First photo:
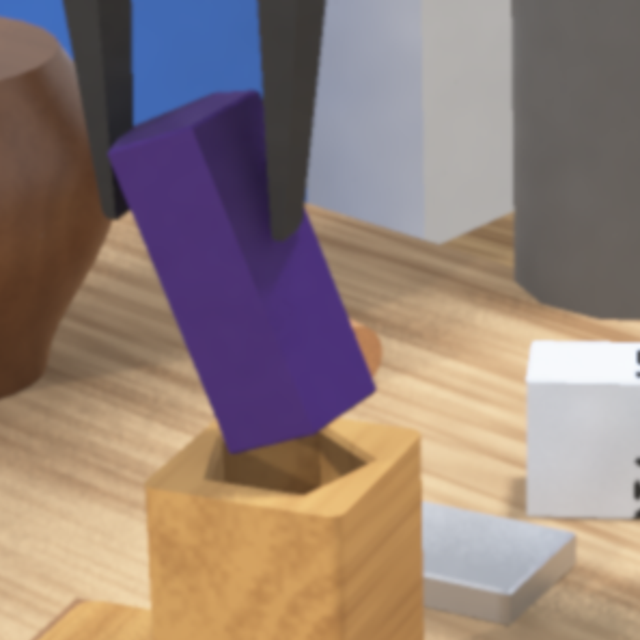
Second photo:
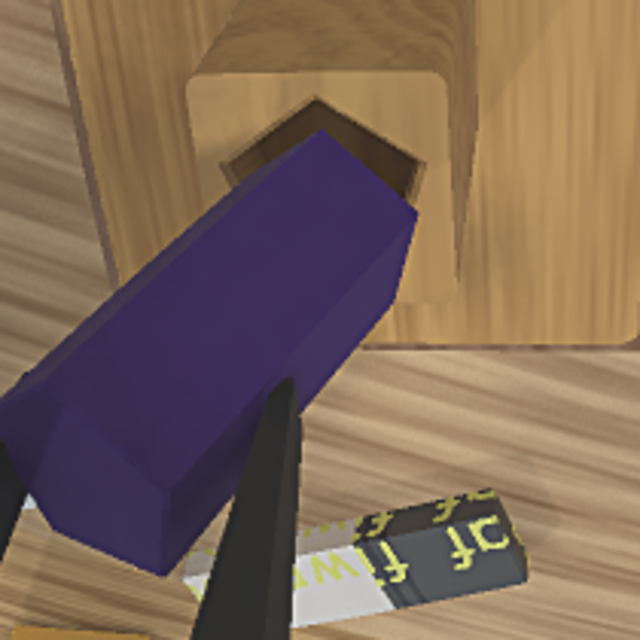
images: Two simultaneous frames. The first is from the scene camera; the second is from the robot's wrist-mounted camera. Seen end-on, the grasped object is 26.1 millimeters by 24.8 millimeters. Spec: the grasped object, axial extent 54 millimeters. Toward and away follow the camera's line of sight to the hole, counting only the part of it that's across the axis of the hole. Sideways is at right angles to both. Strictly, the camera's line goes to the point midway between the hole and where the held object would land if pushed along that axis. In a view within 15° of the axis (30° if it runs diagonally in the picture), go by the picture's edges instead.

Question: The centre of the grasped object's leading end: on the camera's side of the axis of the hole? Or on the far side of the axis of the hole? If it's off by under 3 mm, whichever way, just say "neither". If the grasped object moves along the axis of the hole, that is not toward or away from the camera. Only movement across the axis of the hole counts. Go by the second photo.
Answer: neither
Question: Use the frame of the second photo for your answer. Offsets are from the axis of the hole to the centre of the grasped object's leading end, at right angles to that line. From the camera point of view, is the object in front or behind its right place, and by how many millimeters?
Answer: In front, 1.4 mm
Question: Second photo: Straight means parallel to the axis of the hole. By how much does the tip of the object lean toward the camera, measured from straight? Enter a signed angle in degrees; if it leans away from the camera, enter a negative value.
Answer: 8.6°
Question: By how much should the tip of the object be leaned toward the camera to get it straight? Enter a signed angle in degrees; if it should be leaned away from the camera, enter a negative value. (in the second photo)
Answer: -8.6°
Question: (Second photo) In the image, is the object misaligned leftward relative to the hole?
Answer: No
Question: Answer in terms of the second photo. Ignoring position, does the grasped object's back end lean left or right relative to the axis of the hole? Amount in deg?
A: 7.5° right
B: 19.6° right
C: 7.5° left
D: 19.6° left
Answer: D
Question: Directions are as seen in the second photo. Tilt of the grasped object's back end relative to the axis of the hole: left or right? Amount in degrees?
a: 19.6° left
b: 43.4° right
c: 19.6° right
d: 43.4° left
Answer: a
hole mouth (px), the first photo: (285, 458)
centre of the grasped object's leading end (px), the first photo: (300, 419)
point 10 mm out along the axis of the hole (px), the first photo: (283, 401)
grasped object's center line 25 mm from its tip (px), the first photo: (244, 279)
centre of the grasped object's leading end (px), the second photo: (335, 219)
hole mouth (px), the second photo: (324, 193)
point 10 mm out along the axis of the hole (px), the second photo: (311, 233)
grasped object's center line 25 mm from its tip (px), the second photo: (228, 327)
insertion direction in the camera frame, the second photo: [0.00, -0.55, 0.84]
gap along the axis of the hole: 7.2 mm
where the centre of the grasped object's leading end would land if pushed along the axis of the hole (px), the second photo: (344, 191)
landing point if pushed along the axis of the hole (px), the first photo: (301, 459)
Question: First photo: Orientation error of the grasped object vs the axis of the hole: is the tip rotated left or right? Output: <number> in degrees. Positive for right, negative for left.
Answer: 19.6
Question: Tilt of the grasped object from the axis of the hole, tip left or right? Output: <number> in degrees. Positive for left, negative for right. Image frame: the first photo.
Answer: -19.6
